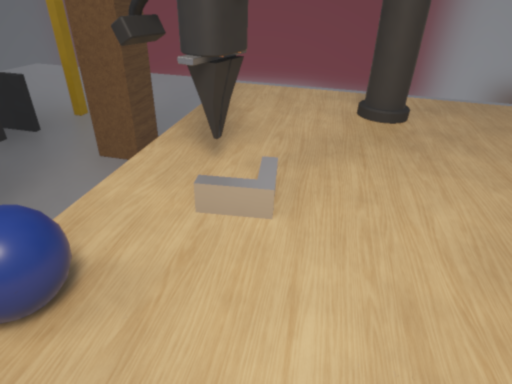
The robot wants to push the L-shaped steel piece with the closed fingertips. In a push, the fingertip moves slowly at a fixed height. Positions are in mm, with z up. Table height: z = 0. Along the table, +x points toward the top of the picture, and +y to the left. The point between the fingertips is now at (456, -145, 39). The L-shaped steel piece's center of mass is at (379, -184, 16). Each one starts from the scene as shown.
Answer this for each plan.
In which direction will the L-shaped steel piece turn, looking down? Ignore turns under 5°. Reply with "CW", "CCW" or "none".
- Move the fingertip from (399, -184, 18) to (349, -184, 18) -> none
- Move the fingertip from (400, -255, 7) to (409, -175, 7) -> CCW
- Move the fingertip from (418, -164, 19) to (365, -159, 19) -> CCW
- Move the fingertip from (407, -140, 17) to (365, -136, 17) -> CCW
